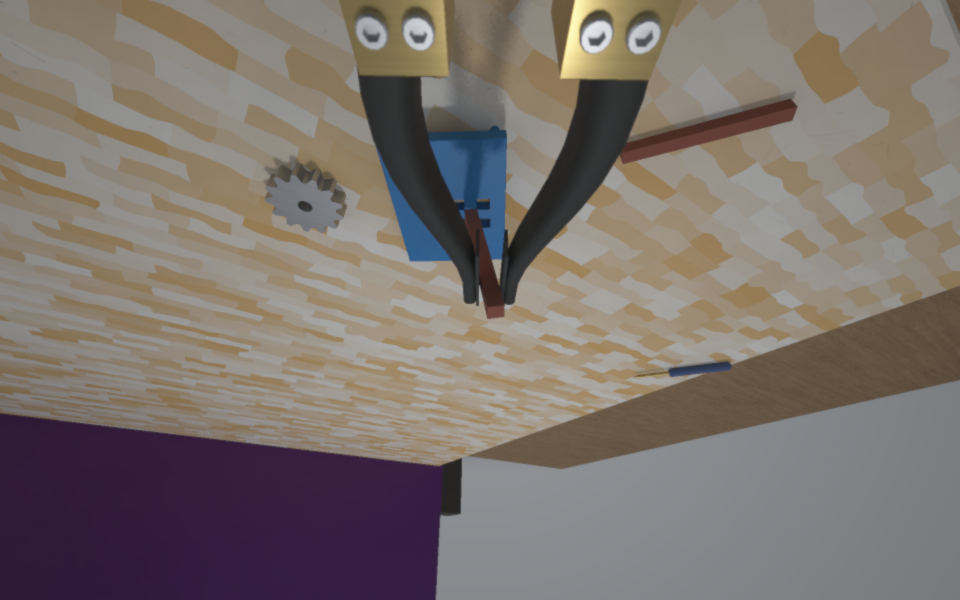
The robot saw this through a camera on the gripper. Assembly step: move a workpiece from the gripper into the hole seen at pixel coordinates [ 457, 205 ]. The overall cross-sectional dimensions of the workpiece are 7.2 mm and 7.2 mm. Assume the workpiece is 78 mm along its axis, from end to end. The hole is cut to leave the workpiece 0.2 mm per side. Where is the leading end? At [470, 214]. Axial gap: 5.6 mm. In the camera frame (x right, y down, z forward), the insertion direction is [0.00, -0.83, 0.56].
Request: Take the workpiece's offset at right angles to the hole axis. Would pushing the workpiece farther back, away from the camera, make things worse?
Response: Yes

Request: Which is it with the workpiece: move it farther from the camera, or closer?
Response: Move it closer to the camera, 1.3 mm.

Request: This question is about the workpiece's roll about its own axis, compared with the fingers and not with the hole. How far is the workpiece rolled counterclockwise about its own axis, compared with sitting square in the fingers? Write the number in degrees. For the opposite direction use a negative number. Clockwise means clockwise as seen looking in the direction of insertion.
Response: 1.5

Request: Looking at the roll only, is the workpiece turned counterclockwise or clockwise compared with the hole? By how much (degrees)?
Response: clockwise, 2.2 deg

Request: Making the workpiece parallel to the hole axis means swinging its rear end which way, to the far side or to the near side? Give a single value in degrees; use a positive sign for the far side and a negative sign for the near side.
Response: 12.6

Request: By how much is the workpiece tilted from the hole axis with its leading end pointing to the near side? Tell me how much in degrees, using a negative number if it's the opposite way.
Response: -12.6

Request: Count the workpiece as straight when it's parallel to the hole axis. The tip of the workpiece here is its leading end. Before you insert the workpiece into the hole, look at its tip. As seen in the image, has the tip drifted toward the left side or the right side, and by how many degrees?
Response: The left side, 8.0 degrees

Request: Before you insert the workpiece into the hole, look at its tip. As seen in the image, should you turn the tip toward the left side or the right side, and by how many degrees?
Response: The right side, 8.0 degrees

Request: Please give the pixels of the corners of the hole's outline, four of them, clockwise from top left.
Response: [450, 200], [463, 199], [464, 210], [451, 210]

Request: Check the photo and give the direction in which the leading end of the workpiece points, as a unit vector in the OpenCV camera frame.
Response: [-0.15, -0.68, 0.71]

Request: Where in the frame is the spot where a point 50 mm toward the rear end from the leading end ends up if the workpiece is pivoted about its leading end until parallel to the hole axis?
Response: [469, 286]

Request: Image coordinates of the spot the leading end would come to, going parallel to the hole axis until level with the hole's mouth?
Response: [470, 207]
